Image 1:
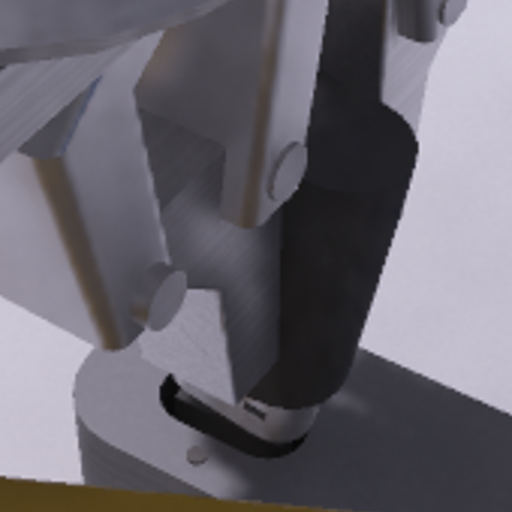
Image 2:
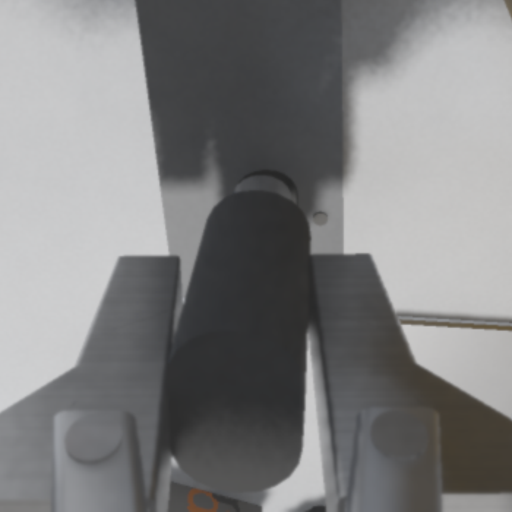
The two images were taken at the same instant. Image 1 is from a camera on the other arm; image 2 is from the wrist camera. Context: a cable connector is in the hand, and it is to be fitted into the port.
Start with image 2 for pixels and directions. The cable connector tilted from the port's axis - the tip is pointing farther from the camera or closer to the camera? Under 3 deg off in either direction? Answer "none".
farther

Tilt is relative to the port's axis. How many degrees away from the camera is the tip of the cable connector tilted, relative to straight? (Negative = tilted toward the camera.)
7°

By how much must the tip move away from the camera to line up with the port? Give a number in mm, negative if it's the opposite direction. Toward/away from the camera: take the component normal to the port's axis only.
1

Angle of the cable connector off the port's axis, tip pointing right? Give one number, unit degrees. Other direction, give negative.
5

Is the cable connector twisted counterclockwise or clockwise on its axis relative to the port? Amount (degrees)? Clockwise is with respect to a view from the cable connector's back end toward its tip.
3 deg clockwise

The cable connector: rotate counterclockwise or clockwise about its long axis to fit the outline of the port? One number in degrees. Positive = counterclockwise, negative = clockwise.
3

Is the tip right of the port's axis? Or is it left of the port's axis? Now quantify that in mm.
1 mm left

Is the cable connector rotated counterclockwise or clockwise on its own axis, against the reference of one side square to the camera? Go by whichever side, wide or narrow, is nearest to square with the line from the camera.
counterclockwise
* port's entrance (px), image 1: [233, 408]
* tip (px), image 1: [242, 391]
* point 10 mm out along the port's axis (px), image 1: [234, 342]
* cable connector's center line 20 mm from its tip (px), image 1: [278, 246]
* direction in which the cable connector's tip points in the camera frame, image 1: [-0.13, 0.61, 0.78]
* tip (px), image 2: [262, 227]
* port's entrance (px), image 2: [267, 220]
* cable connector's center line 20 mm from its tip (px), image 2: [248, 320]
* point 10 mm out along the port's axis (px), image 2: [269, 268]
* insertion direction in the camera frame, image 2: [-0.01, -0.47, 0.88]
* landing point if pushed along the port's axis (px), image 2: [261, 217]
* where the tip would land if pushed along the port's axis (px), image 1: [242, 406]

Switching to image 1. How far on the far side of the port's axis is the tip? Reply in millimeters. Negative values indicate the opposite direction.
0

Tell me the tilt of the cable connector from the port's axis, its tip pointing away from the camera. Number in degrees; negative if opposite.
-1
